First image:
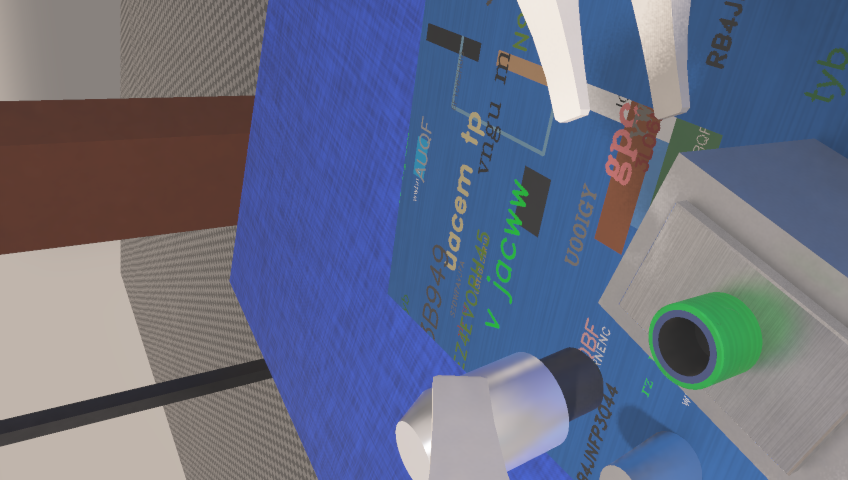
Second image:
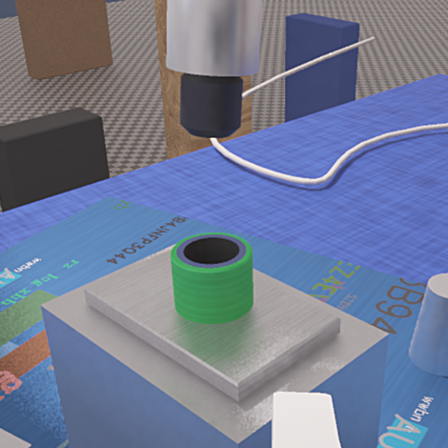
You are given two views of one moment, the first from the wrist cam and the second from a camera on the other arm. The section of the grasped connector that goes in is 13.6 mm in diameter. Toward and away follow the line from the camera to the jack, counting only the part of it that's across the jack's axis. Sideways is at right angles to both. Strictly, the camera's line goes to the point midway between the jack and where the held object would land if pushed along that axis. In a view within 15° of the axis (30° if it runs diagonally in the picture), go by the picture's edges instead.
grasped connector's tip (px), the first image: [586, 375]
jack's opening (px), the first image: [683, 346]
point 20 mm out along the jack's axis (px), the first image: [624, 366]
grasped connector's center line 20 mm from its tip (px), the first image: [511, 409]
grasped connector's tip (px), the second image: [210, 133]
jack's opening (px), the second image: [211, 250]
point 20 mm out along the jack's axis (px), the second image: [207, 174]
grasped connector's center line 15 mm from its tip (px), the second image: [212, 63]
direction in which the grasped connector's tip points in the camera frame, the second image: [-0.07, 0.90, 0.42]
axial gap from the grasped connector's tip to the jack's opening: 30.2 mm
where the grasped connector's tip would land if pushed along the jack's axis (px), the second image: [215, 251]
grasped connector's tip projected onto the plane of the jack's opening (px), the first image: [678, 344]
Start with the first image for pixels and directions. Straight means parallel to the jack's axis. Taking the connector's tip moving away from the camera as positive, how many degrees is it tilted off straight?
-6.1°
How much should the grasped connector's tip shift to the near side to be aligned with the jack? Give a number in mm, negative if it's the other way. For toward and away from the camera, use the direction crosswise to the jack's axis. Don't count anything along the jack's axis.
0.9
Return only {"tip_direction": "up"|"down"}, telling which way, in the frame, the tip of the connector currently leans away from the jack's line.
{"tip_direction": "up"}
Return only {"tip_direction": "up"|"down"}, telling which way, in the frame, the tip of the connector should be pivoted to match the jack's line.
{"tip_direction": "down"}
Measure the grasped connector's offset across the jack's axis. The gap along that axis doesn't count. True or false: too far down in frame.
False
